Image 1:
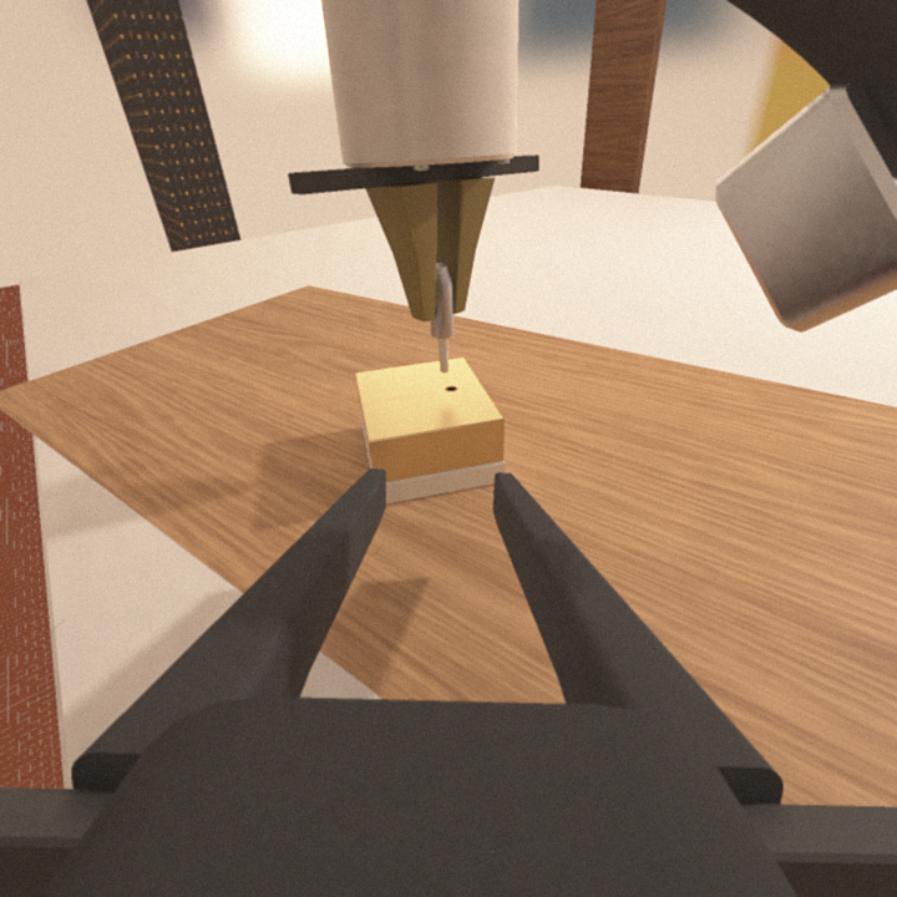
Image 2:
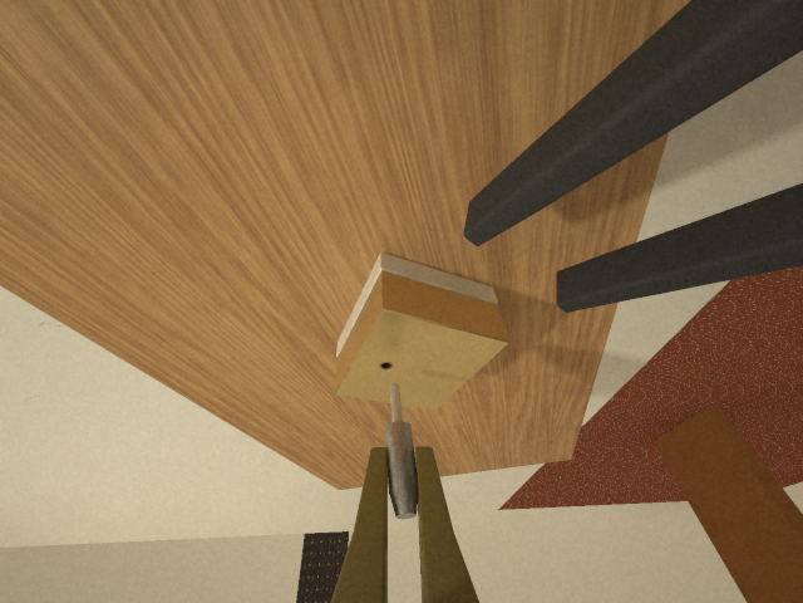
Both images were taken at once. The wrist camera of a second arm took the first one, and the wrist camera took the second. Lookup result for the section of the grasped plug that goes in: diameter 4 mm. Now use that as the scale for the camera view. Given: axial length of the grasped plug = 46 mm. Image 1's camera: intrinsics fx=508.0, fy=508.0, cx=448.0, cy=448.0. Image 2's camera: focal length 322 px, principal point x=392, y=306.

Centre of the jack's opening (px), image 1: x=451, y=388
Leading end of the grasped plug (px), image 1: x=444, y=371
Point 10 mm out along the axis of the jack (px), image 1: x=450, y=368
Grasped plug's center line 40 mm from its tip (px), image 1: x=439, y=281
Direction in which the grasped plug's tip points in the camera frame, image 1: [0.05, 0.79, 0.61]
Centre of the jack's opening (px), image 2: x=386, y=365
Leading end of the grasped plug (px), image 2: x=394, y=385
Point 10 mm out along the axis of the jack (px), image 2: x=386, y=386
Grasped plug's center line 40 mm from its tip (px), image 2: x=404, y=494
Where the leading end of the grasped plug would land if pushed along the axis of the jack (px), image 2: x=393, y=365
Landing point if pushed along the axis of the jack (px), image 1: x=445, y=390
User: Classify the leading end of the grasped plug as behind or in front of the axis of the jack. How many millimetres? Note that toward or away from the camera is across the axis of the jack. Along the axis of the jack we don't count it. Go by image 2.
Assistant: 0 mm
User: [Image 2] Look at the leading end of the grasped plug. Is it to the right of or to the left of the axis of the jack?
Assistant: Right
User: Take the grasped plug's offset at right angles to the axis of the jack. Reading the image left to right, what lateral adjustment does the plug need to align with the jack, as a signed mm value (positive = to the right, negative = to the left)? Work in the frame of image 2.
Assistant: -3 mm
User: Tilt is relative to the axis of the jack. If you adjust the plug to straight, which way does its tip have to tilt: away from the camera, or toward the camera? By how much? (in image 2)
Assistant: Toward the camera, 3 degrees
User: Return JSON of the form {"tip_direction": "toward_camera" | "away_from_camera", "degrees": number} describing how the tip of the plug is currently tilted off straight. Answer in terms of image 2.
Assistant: {"tip_direction": "away_from_camera", "degrees": 3}
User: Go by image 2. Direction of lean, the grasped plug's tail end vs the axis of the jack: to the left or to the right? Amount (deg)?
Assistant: Right, 2°
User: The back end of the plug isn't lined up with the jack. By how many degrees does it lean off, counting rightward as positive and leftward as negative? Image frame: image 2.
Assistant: +2°
